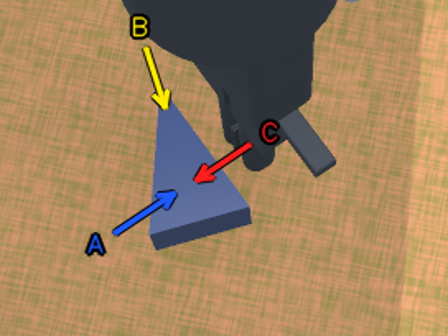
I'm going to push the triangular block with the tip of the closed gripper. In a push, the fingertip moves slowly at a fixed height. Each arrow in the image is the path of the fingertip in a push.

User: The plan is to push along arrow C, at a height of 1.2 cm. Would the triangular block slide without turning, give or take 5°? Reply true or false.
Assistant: true
